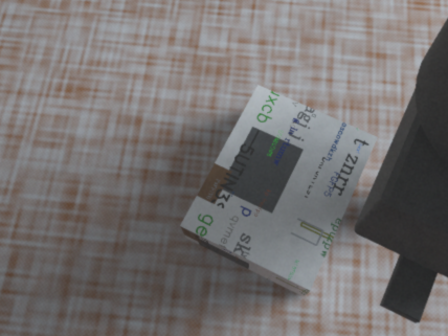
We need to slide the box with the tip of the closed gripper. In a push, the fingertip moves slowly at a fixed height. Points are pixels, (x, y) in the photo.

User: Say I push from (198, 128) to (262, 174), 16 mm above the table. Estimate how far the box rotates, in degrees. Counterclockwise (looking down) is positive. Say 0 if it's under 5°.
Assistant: 0
